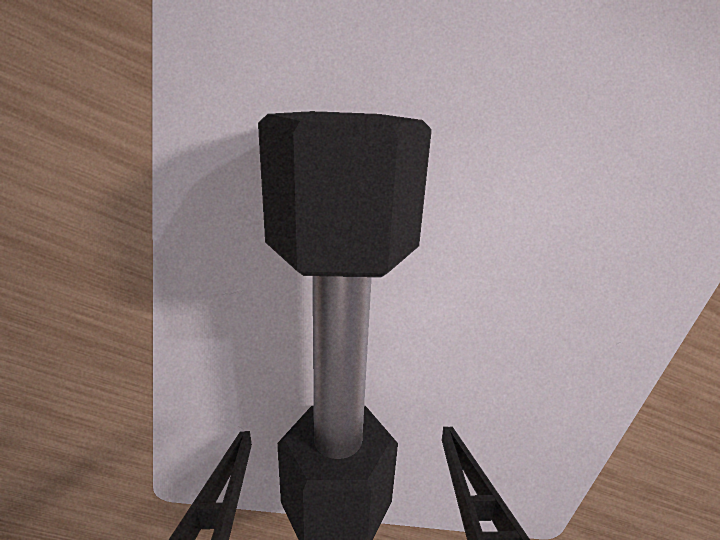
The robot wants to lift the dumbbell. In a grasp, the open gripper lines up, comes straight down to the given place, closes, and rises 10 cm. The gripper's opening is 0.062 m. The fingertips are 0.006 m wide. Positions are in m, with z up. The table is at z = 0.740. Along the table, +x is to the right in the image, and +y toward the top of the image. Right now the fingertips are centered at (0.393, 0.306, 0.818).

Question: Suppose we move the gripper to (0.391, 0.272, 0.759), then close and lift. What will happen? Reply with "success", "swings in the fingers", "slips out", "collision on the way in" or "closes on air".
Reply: swings in the fingers

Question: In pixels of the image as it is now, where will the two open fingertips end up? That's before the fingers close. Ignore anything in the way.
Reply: (279, 395) and (406, 393)

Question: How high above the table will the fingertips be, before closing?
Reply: 0.019 m

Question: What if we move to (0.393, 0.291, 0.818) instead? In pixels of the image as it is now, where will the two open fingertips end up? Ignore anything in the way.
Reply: (255, 470) and (438, 466)

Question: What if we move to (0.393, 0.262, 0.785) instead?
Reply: (276, 453) and (417, 450)

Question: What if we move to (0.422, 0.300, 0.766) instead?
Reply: (341, 354) and (478, 352)

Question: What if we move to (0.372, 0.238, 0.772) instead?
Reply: (240, 468) and (367, 465)

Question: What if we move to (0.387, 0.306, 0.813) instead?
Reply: (233, 427) and (419, 423)

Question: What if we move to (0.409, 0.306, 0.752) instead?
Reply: (313, 326) and (444, 325)

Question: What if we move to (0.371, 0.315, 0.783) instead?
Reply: (208, 352) and (367, 349)
